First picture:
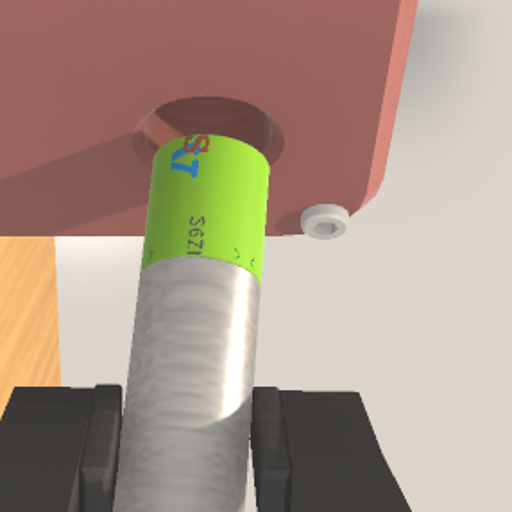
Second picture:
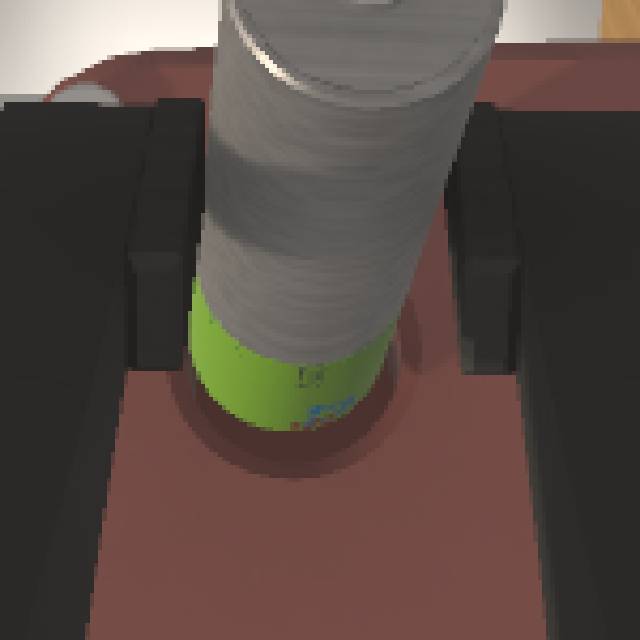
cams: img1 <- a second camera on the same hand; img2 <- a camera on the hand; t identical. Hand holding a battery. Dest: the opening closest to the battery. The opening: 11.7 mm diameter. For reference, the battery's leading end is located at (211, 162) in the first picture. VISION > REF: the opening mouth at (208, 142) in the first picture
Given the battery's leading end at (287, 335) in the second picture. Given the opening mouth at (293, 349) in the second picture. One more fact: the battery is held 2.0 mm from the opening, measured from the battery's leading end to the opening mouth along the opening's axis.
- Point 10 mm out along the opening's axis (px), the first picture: (207, 237)
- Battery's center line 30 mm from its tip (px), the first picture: (180, 484)
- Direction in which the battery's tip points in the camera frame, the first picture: [0.08, -0.90, 0.43]
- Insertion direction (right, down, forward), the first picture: [0.01, -0.88, 0.48]
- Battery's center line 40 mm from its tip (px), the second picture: (357, 17)
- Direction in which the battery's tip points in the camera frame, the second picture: [-0.10, 0.47, 0.88]
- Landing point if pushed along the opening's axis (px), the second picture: (288, 344)
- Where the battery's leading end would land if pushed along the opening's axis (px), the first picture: (211, 144)
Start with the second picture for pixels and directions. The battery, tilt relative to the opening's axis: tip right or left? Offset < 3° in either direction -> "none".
Left
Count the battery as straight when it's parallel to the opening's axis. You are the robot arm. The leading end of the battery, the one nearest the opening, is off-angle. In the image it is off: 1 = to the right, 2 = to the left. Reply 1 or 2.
2
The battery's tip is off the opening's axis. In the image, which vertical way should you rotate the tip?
Up
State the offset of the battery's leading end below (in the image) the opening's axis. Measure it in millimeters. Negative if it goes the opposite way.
-0.3
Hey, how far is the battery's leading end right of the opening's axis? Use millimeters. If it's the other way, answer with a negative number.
-0.3
